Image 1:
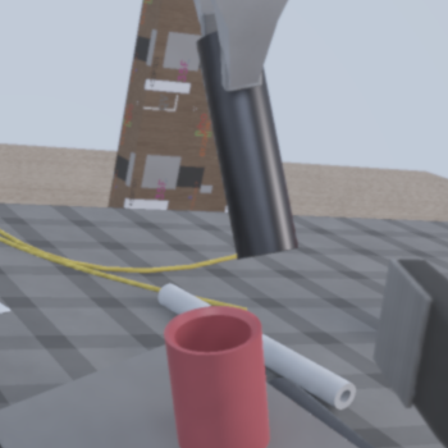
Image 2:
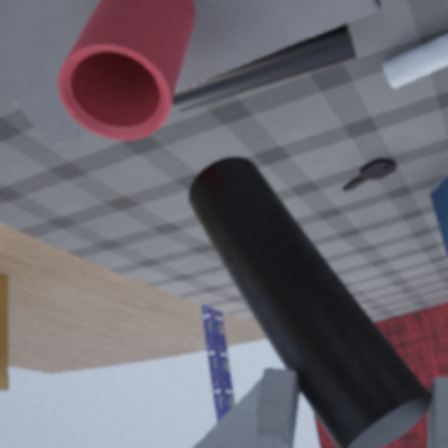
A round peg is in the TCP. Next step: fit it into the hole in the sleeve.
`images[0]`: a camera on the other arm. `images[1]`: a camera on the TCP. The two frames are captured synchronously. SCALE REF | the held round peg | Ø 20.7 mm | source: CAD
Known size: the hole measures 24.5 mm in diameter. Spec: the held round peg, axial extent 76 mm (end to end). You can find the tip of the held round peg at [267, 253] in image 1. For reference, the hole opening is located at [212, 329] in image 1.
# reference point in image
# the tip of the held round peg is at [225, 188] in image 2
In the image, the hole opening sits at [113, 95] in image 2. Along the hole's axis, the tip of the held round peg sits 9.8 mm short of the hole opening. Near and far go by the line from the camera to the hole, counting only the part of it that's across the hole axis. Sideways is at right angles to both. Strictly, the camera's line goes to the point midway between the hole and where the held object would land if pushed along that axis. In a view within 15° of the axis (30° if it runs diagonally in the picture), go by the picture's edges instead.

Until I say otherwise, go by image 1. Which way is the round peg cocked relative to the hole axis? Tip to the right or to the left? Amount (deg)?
5.8° right
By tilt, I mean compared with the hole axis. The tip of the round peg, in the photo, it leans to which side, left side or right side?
right
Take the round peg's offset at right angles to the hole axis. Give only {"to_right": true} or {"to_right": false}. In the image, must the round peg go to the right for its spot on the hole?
{"to_right": false}
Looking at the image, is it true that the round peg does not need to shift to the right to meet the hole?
Yes
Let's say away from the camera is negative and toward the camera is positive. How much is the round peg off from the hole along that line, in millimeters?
-31.0 mm
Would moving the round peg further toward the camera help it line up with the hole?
Yes
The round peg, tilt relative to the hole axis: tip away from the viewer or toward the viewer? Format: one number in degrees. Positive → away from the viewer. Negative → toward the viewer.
-27.4
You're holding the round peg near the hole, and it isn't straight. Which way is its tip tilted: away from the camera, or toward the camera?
toward
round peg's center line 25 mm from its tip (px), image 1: [253, 181]
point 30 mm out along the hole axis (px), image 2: [81, 180]
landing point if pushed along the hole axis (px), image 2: [228, 162]
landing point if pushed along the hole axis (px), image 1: [269, 279]
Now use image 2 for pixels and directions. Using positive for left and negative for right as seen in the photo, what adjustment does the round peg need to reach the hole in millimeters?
+34.3 mm
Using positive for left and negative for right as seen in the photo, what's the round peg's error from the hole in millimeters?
-34.3 mm
